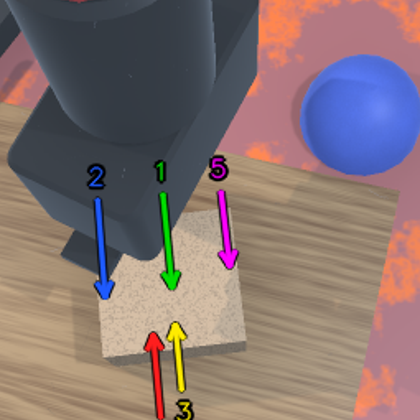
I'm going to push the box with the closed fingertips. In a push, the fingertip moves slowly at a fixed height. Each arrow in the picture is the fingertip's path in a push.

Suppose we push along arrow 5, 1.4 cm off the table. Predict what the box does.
It slides, and turns clockwise by about 35° (seen from above).

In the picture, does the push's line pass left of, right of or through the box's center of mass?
Right of it

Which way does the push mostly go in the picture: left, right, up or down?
down

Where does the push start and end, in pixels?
From (221, 192) to (229, 265)
